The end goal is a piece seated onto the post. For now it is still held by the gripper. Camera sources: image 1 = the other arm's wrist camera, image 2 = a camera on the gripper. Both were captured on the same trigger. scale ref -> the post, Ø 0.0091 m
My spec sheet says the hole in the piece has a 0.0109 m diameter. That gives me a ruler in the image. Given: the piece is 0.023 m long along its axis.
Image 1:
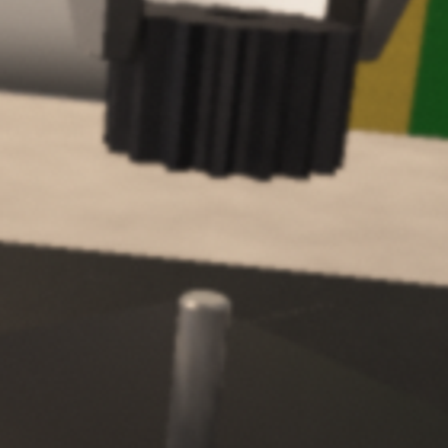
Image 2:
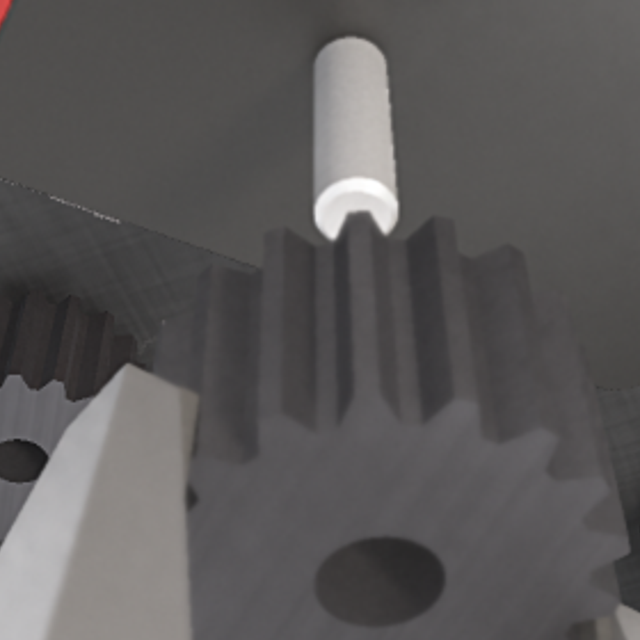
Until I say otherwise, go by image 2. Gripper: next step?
It's lined up and straight, so push it straight on.
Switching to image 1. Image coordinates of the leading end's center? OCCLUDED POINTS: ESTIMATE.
[222, 153]
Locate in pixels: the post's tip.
[205, 298]
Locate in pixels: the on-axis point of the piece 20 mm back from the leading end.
[235, 35]
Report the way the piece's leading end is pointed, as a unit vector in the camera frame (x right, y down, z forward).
[-0.09, 0.94, 0.33]
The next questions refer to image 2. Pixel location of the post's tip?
[356, 217]
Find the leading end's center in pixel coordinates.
[370, 386]
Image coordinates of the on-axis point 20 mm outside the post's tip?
[361, 339]
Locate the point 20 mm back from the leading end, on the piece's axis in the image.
[378, 551]
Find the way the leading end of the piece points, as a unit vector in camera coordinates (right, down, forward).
[-0.10, -0.51, 0.86]
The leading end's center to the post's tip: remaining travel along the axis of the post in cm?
2.63 cm
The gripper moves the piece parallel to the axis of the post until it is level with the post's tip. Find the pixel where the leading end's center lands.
[362, 220]
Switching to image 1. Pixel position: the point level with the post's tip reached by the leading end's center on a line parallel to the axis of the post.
[208, 297]
